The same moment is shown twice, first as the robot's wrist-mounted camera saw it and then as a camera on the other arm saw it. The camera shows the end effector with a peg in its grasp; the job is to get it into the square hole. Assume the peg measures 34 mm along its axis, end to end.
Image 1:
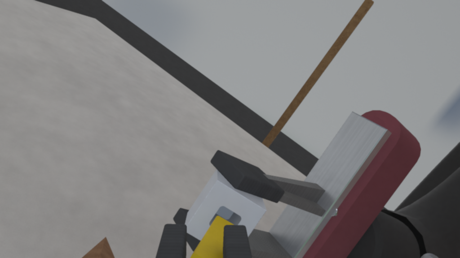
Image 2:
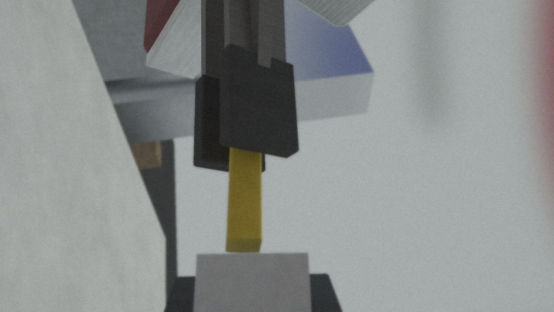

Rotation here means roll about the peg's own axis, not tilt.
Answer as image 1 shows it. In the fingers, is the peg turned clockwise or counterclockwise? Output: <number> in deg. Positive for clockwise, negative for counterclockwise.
26

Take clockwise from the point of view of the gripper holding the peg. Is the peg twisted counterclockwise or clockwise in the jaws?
clockwise

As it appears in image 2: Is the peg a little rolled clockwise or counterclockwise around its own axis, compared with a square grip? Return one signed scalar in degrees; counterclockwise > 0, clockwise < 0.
26
